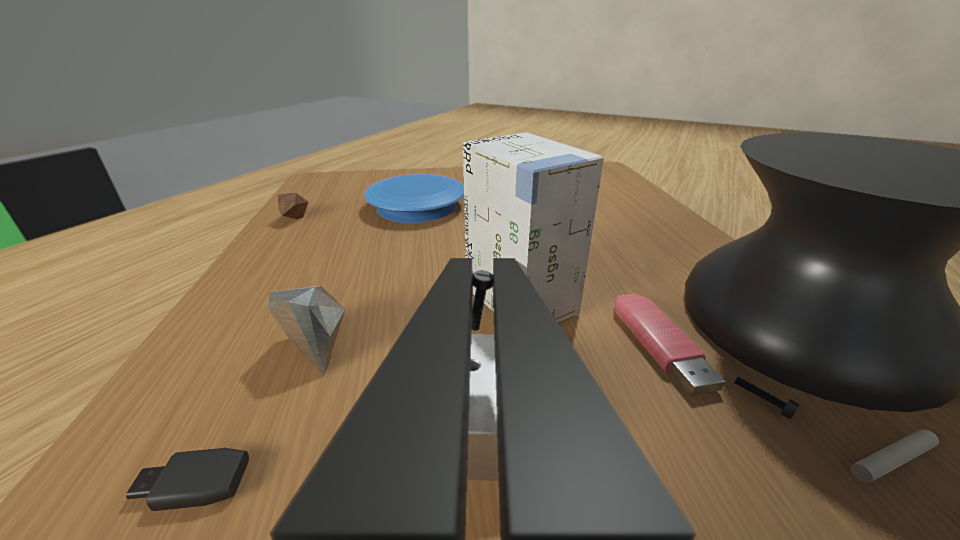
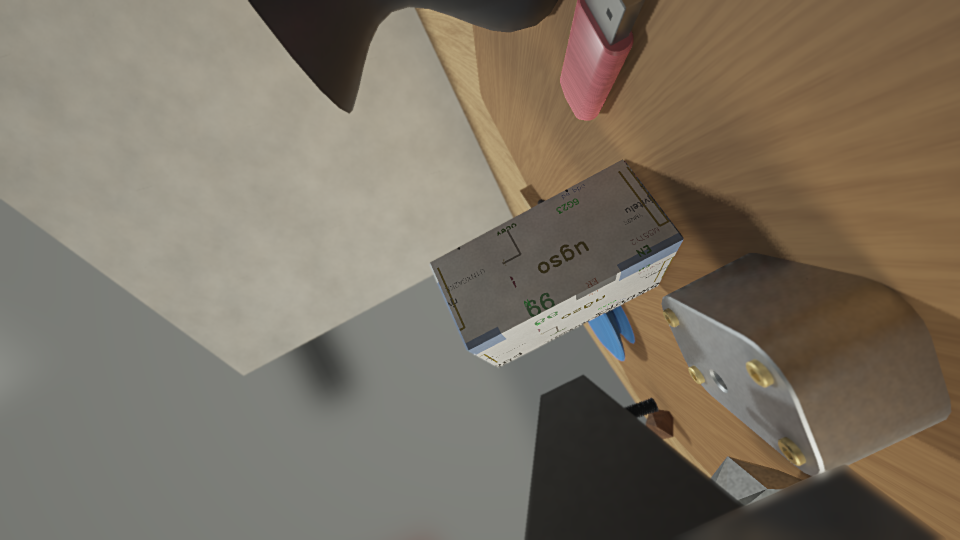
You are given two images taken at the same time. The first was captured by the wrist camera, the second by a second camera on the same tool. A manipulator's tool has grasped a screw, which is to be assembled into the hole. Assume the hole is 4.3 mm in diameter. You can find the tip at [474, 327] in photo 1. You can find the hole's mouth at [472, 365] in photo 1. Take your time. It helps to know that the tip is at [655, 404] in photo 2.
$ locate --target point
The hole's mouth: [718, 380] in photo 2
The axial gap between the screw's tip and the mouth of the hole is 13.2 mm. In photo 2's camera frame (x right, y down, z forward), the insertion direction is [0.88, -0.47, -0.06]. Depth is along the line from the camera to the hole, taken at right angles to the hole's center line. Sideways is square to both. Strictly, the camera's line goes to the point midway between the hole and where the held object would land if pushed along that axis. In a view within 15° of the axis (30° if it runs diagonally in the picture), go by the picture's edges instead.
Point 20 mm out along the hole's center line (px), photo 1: [471, 311]
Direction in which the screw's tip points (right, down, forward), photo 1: [-0.15, 0.84, 0.52]
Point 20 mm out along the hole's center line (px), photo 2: [629, 424]
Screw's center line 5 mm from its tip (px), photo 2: [632, 412]
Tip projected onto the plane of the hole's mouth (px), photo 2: [713, 375]
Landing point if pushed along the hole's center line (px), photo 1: [474, 362]
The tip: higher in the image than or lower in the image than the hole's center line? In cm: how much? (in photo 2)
Higher, 0.13 cm
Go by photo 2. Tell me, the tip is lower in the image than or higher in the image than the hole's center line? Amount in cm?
Higher, 0.13 cm
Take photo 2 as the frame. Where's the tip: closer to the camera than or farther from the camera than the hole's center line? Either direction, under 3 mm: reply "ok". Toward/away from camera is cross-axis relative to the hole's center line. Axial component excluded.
ok
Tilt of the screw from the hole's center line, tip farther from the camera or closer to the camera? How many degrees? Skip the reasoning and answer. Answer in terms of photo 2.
Farther, 5°
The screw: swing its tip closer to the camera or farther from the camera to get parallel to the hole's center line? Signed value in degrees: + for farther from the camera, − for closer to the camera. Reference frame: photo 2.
-5
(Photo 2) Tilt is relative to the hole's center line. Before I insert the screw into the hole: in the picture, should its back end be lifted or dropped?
Dropped
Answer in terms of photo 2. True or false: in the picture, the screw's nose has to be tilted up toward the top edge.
True
